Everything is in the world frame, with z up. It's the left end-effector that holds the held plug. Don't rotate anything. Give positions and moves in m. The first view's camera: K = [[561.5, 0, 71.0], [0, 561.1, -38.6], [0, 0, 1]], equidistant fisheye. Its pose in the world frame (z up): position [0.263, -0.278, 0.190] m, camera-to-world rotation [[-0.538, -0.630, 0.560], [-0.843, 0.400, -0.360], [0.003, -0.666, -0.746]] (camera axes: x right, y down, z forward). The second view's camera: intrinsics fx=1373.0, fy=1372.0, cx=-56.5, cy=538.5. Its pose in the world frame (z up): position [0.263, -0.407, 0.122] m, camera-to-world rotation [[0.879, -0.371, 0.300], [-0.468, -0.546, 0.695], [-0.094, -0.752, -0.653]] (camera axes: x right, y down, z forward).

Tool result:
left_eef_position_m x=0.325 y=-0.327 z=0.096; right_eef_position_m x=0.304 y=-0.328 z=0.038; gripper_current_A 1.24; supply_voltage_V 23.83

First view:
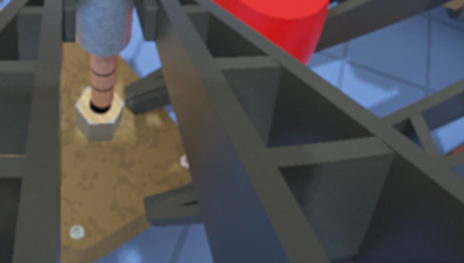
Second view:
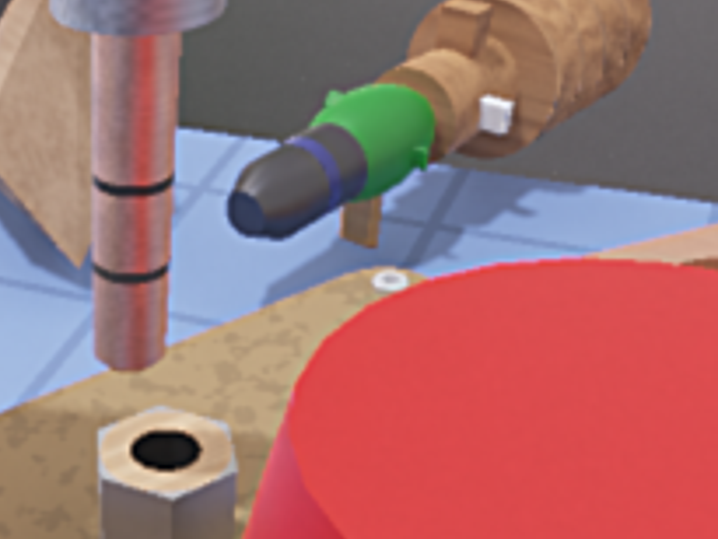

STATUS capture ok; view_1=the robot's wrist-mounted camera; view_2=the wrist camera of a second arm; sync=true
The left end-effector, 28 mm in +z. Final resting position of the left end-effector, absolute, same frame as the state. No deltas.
x=0.325 y=-0.327 z=0.124
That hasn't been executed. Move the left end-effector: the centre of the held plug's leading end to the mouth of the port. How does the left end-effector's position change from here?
x=0.003 y=-0.002 z=-0.010
